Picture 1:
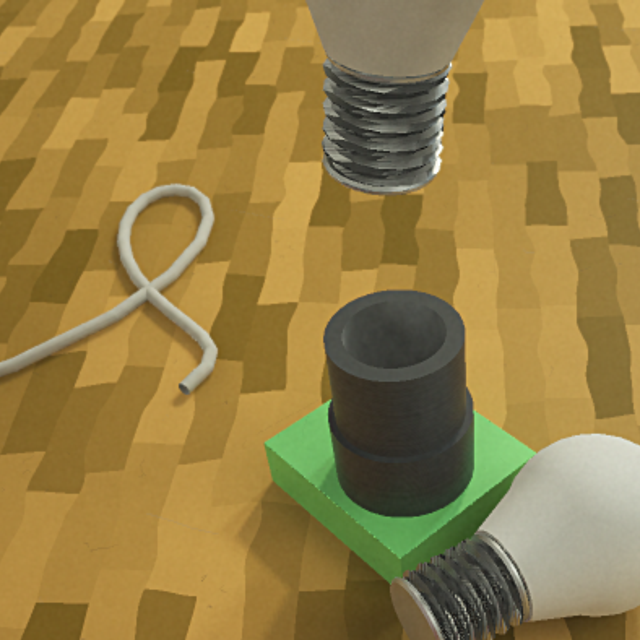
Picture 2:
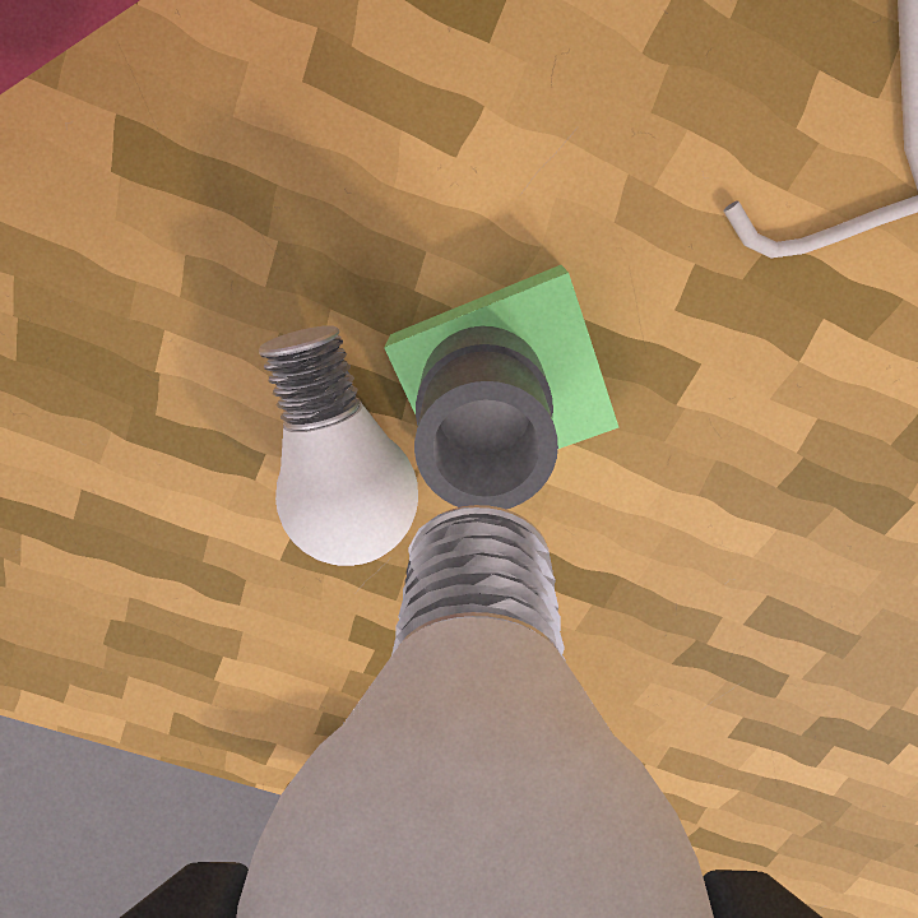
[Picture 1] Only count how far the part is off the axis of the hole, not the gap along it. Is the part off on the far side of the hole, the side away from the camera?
No

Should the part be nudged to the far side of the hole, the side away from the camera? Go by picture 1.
Yes

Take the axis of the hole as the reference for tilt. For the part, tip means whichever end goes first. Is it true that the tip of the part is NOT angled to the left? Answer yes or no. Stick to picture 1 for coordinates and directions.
no

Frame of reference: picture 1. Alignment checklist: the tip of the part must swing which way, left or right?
right
